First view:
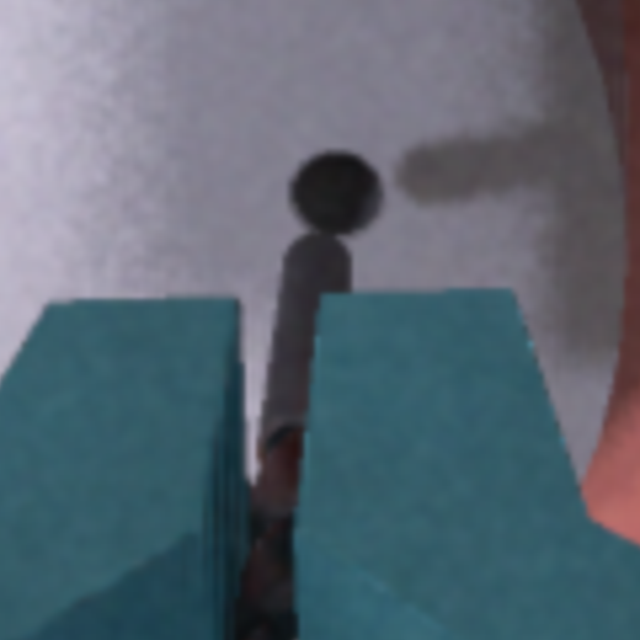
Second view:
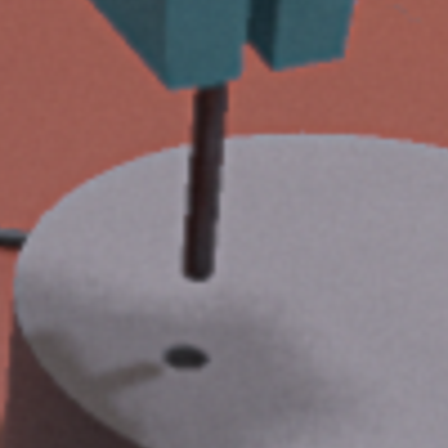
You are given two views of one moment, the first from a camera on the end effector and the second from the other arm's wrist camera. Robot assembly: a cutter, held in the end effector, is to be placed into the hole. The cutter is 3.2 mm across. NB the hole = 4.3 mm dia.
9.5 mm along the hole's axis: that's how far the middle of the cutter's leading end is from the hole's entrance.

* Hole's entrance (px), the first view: (337, 195)
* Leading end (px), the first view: (318, 262)
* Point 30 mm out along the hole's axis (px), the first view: (274, 476)
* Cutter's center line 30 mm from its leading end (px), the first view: (285, 546)
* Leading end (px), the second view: (197, 274)
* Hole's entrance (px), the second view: (185, 356)
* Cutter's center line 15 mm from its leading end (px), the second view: (207, 139)
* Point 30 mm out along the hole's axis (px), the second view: (214, 79)
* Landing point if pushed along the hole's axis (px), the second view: (188, 359)
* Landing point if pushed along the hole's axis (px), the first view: (335, 186)

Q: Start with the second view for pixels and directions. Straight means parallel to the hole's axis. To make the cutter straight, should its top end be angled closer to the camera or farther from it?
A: It should be angled farther from the camera.

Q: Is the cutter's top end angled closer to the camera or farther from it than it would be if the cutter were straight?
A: It's angled closer to the camera.
